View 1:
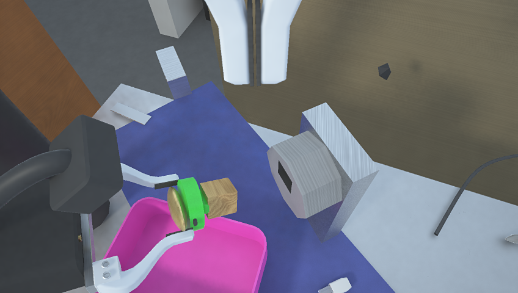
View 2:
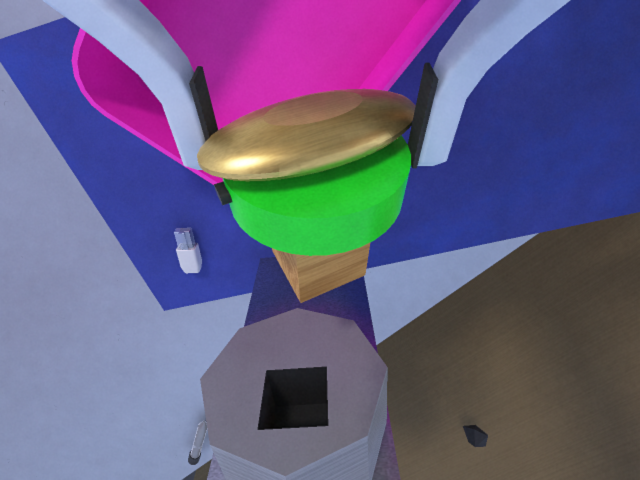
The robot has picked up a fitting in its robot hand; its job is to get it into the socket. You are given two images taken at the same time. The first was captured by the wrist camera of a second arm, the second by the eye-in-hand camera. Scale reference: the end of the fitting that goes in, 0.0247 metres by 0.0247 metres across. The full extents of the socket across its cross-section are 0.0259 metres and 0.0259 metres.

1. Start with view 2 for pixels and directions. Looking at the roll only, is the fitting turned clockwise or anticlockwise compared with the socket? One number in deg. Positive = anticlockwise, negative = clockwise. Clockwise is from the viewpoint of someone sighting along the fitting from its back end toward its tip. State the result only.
26
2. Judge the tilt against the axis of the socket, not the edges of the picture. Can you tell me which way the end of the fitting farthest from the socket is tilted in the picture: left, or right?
Right
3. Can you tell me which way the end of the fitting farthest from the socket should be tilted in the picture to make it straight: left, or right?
Left
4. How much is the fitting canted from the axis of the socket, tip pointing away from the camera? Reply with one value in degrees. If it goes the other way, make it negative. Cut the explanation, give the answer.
17
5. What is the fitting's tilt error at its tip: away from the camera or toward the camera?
The tip is off by 17° away from the camera.
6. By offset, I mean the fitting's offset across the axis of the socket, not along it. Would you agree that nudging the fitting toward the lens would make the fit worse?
No
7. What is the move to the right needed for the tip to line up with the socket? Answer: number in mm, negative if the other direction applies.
-16
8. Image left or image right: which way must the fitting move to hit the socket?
Image left
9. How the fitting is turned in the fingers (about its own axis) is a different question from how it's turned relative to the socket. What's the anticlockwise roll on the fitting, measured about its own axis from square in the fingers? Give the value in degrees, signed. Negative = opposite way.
26
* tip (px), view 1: [232, 194]
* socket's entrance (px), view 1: [284, 177]
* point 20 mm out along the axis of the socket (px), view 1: [265, 185]
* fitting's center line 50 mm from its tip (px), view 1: [181, 206]
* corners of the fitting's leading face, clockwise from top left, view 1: [228, 178], [237, 191], [236, 211], [228, 197]
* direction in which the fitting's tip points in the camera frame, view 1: [0.90, -0.15, 0.41]
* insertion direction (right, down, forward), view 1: [0.90, -0.39, 0.21]
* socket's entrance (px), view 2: [294, 395]
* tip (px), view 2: [317, 264]
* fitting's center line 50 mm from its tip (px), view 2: [315, 144]
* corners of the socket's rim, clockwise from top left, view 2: [266, 370], [326, 366], [328, 426], [257, 430]
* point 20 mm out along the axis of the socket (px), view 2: [287, 361]
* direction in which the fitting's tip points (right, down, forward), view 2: [0.01, 0.66, 0.75]
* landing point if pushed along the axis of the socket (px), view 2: [328, 357]
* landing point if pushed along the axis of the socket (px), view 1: [277, 173]
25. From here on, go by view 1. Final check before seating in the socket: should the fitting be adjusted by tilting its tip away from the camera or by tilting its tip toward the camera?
It should be adjusted by tilting its tip 14° toward the camera.
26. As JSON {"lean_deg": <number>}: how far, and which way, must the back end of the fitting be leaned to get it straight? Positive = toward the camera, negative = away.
{"lean_deg": -14}
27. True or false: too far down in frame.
False
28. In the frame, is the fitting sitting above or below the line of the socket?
Above
